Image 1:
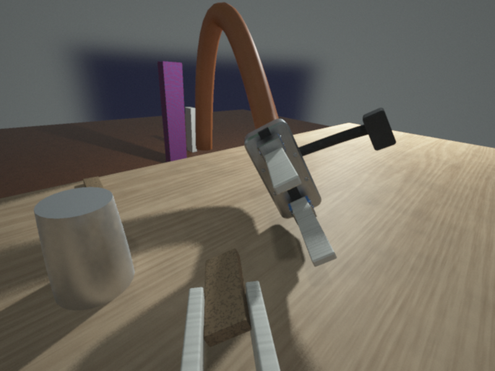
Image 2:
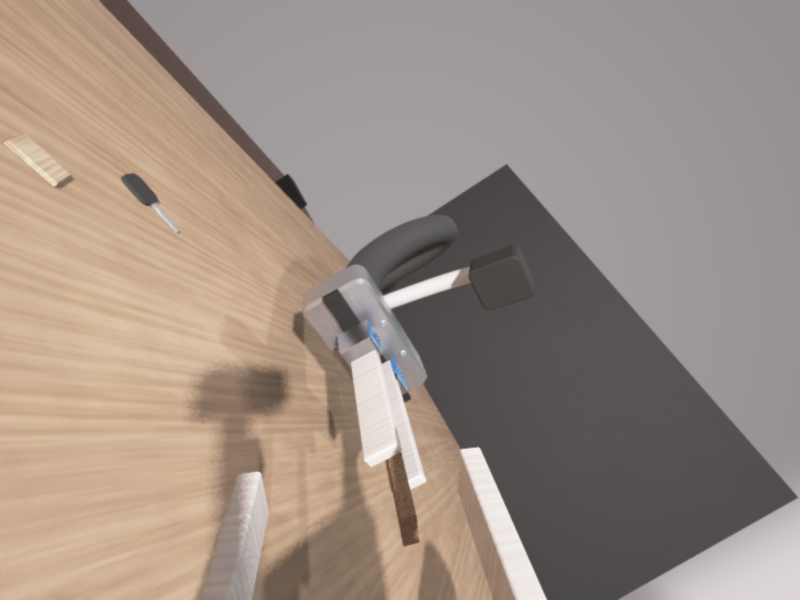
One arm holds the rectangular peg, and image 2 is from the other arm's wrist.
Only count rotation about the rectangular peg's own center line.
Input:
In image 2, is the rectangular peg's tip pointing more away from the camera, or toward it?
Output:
Toward

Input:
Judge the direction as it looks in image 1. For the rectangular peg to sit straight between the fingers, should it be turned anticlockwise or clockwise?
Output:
Clockwise

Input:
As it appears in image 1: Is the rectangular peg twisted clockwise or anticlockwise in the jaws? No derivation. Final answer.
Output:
Anticlockwise
